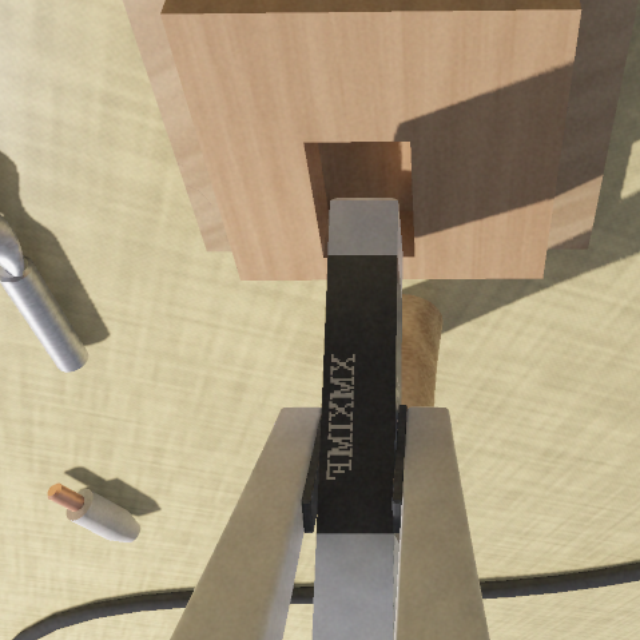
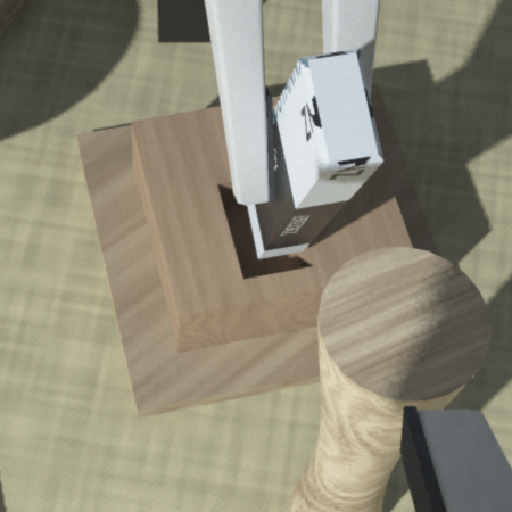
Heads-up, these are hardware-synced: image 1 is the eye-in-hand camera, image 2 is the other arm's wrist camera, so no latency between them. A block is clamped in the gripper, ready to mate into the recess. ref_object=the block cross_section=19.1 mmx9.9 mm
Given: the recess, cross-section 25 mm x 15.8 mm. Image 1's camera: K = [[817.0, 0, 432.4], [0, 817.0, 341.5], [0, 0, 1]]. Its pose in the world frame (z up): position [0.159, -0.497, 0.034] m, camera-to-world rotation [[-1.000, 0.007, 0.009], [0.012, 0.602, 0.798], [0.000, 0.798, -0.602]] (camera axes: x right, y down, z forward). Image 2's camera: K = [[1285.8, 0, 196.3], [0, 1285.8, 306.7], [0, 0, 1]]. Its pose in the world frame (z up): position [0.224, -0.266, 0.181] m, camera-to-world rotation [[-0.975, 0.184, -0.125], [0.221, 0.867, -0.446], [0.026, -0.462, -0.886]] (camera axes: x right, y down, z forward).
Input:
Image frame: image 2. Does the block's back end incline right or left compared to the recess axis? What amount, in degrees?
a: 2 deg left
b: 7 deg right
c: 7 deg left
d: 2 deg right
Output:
b
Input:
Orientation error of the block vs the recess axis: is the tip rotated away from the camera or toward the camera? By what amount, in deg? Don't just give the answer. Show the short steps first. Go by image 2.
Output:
Tip at x=271, y=213
50 mm back along its center line: x=313, y=151
If it were straight, that would be at x=292, y=70
The difference has a component of 68.2 px toward the camera
At about 4.47 px/mm, that's 68.2 / 4.47 = 15.3 mm
Its back end leans asin(15.3 / 50) = 18° that way, so its tip points away from the camera
=> away, 18 deg
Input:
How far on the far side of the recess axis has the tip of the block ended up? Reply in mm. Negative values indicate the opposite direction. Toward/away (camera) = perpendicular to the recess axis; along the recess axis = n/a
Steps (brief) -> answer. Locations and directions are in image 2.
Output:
Image 2: tip at x=271, y=213, recess at x=264, y=224
Image 1: tip at x=369, y=223, recess at x=363, y=204
Let g be the gap along the axis, d the offset away from image 2's camera, and s the offset to the right in image 2
s ≈ 1.1 mm
In image 2 it looks 2.5 mm out along the axis: 0.52 g + 0.85 d = 2.5
In image 1 it looks 3.0 mm out along the axis: 0.69 g - 0.7 d + 0.17 s = 3.0
Solving: g = 4.4 mm, d = 0.3 mm
=> 0.3
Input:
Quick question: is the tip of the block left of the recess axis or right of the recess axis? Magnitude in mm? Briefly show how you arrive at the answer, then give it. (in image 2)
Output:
Tip at x=271, y=213, recess at x=264, y=224
Gap along the axis ≈ 4.3 mm
Pushed straight in, it lands at x=269, y=224
Its miss has a component of 4.8 px right
Scale that way ≈ 4.53 px/mm
Offset = 4.8 / 4.53 = 1.1 mm
=> right, 1.1 mm
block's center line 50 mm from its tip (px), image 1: x=361, y=551
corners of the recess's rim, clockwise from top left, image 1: x=303, y=142, x=410, y=141, x=415, y=257, x=323, y=257
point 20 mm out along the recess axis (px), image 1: x=356, y=299
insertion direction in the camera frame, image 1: [0.00, -0.80, 0.60]
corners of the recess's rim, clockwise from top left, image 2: x=217, y=184, x=285, y=171, x=314, y=266, x=243, y=279
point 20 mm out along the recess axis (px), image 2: x=271, y=174
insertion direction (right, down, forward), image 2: [-0.03, 0.46, 0.89]
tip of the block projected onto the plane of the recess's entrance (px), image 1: x=370, y=204
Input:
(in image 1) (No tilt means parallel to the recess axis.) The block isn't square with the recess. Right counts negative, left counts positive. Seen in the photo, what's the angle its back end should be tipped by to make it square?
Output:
2°
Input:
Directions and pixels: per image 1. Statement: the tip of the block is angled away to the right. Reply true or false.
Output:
false
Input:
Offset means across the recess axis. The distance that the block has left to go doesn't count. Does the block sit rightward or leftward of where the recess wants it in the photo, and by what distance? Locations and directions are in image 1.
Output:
Rightward, 1.1 mm
